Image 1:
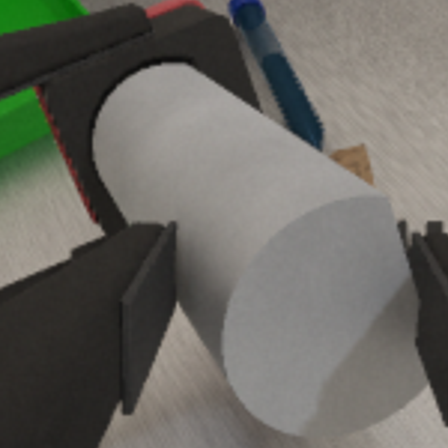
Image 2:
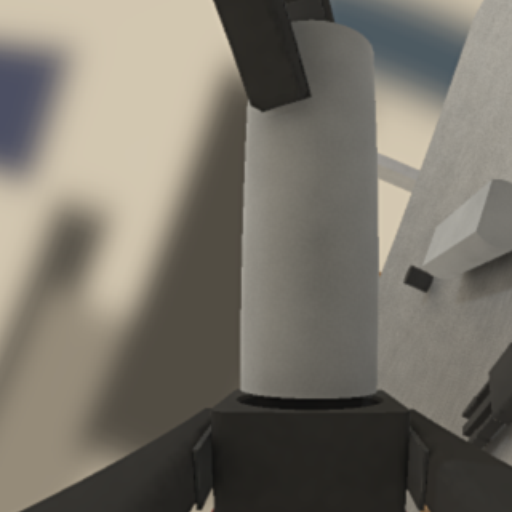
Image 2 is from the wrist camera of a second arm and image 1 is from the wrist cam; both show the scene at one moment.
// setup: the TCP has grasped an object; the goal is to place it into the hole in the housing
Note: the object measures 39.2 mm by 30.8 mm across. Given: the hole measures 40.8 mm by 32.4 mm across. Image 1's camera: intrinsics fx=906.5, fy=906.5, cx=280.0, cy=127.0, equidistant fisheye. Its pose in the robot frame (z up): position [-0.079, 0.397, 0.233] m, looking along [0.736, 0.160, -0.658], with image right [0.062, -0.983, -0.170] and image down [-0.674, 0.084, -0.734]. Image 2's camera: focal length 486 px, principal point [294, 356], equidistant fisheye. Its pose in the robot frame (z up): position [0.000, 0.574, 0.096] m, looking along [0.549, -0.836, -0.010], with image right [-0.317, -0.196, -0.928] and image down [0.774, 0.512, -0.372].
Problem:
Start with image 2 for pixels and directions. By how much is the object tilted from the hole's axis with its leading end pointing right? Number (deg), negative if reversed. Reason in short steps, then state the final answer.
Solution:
Leading end at [308, 389]
50 mm back along its center line: [310, 217]
If it were straight, that would be at [308, 217]
The difference has a component of 2.1 px right
At about 3.44 px/mm, that's 2.1 / 3.44 = 0.6 mm
Its tail end leans asin(0.6 / 50) = 1° that way, so its leading end points left
Final answer: -1
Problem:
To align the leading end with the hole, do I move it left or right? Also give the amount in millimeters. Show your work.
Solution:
Leading end at [308, 389], hole at [309, 398]
Gap along the axis ≈ 2.8 mm
Pushed straight in, it lands at [308, 399]
Its miss has a component of 1.3 px left
Scale that way ≈ 3.45 px/mm
Offset = 1.3 / 3.45 = 0.4 mm
Final answer: right, 0.4 mm
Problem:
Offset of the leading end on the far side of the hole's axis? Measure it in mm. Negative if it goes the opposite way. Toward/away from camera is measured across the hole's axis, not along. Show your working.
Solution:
Image 2: leading end at [308, 389], hole at [309, 398]
Image 1: leading end at [170, 141], hole at [170, 138]
Let g be the gap along the axis, d the offset away from image 2's camera, and s the offset to the right in image 2
s ≈ -0.4 mm
In image 2 it looks 2.7 mm out along the axis: 0.99 g + 0.13 d = 2.7
In image 1 it looks 0.6 mm across the axis (down is positive): -0.92 d + 0.39 s = 0.6
Solving: g = 2.8 mm, d = -0.8 mm
Final answer: -0.8
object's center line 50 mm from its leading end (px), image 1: [231, 203]
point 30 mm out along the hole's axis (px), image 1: [203, 170]
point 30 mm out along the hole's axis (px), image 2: [310, 295]
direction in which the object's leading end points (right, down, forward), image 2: [-0.01, 1.00, 0.05]
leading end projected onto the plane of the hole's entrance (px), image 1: [167, 138]
